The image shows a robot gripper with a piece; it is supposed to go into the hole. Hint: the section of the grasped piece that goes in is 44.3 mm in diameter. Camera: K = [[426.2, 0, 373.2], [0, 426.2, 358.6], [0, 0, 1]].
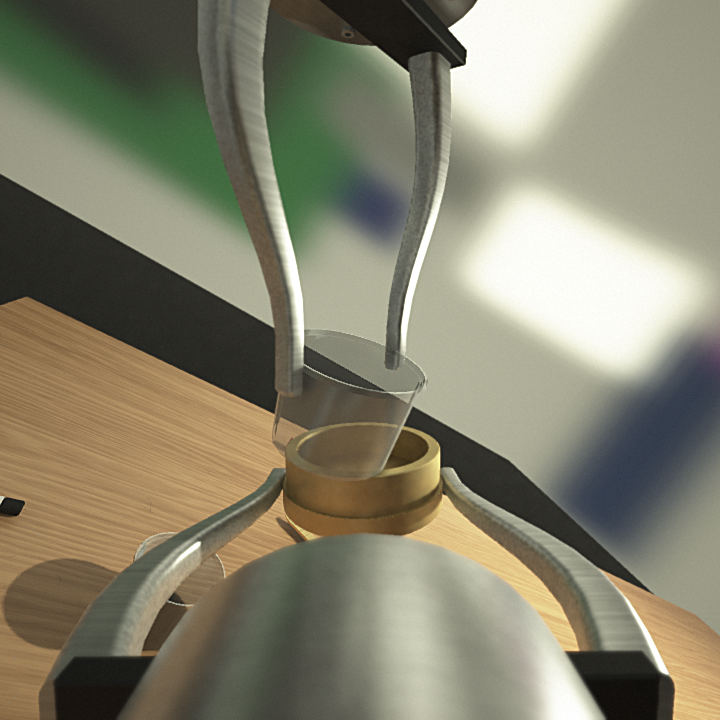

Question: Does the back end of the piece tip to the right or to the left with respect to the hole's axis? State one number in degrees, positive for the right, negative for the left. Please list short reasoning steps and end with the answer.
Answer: Leading end at (330,442)
30 mm back along its center line: (352,372)
If it were straight, that would be at (329,364)
The difference has a component of 23.5 px to the right
At about 2.77 px/mm, that's 23.5 / 2.77 = 8.5 mm
Its back end leans asin(8.5 / 30) = 16° that way, so its leading end points to the left
Answer: 16
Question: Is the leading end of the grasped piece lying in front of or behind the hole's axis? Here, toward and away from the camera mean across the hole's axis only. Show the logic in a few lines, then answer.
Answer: Leading end at (330,442), hole at (362,444)
Gap along the axis ≈ 8.9 mm
Pushed straight in, it lands at (330,465)
Its miss has a component of 19.6 px toward the viewer
Scale that way ≈ 0.91 px/mm
Offset = 19.6 / 0.91 = 21.5 mm
Answer: in front
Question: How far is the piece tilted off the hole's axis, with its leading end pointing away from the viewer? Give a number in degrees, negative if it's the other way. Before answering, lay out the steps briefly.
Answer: If it were straight, the piece would be seen about 70° from end-on
It's seen about 59° from end-on
Its back end leans 70 - 59 = 11° toward the viewer, so its leading end points away from the viewer
Answer: 11
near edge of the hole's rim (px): (365,471)
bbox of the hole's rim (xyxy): [296, 425, 428, 471]
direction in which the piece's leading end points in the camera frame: [-0.29, 0.90, 0.32]
